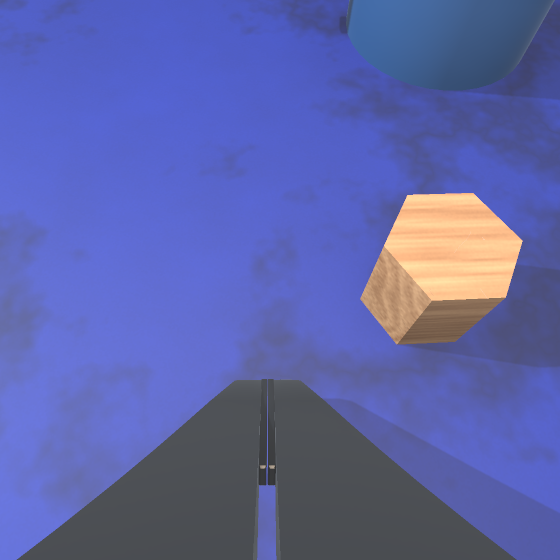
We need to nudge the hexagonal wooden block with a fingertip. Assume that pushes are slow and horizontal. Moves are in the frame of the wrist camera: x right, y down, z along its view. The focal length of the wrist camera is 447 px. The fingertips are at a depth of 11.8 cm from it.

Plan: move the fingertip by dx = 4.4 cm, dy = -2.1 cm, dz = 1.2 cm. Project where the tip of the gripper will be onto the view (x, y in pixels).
(418, 305)

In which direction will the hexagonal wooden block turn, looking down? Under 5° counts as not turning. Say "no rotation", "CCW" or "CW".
CCW
